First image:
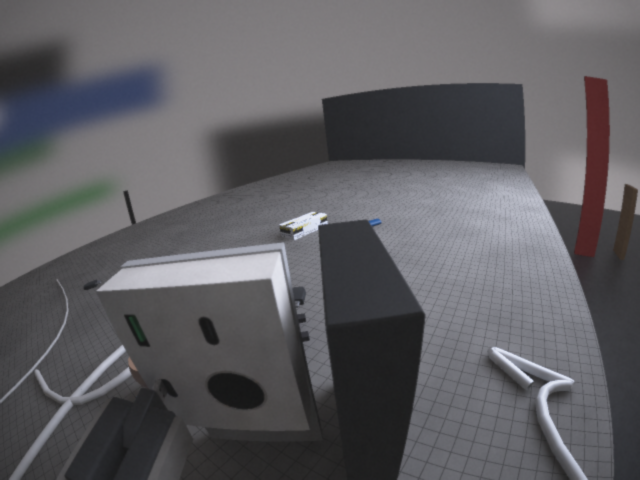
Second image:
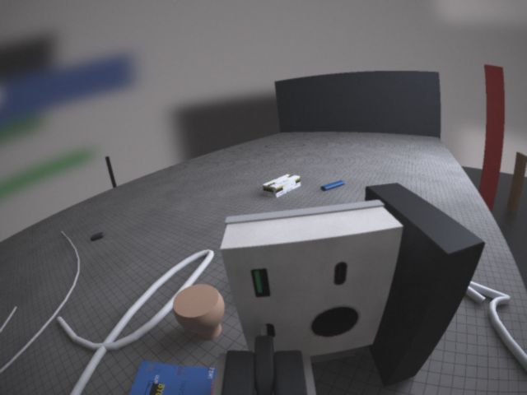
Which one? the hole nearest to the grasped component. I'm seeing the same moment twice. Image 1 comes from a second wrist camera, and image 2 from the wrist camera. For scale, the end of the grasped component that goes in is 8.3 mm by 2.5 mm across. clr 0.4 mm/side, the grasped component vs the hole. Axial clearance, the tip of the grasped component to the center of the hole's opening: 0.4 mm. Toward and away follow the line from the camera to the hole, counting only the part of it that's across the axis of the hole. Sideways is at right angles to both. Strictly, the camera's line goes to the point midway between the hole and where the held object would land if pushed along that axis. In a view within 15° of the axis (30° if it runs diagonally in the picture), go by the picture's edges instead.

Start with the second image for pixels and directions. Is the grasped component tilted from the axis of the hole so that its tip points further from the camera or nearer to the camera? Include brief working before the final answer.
If it were straight, the grasped component would be seen about 53° from end-on
It's seen about 57° from end-on
Its rear end leans 57 - 53 = 4° further from the camera, so its tip points nearer to the camera
Final answer: Nearer
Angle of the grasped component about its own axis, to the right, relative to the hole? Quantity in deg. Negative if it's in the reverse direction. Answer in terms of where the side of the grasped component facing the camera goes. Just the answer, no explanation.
+7
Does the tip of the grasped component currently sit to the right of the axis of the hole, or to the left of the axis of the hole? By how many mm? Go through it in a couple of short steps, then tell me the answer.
Tip at (263, 329), hole at (269, 331)
Gap along the axis ≈ 0.4 mm
Pushed straight in, it lands at (263, 328)
Its miss has a component of 5.6 px to the left
Scale that way ≈ 2.55 px/mm
Offset = 5.6 / 2.55 = 2.2 mm
Final answer: 2.2 mm left
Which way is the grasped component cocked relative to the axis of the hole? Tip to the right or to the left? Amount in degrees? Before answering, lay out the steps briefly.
Tip at (263, 329)
20 mm back along its center line: (264, 375)
If it were straight, that would be at (263, 373)
The difference has a component of 0.4 px to the right
At about 2.98 px/mm, that's 0.4 / 2.98 = 0.1 mm
Its rear end leans asin(0.1 / 20) = 0° that way
Final answer: 0°
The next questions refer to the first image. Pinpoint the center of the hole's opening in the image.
(169, 388)
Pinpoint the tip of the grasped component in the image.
(162, 385)
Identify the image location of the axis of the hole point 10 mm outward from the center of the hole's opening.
(159, 409)
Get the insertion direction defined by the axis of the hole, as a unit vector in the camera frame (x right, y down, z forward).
[0.00, -0.38, 0.93]
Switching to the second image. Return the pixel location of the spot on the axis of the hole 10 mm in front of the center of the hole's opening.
(269, 351)
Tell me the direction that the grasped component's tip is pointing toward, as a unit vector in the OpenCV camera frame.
[-0.01, -0.44, 0.90]
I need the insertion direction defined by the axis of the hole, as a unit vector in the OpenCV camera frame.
[0.00, -0.38, 0.93]
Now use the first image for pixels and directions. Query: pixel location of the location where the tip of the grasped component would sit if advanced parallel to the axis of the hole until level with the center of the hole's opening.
(162, 384)
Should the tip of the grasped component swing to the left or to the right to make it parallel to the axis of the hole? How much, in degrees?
3° right
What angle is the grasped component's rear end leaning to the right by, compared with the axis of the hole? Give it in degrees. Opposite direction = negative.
+3
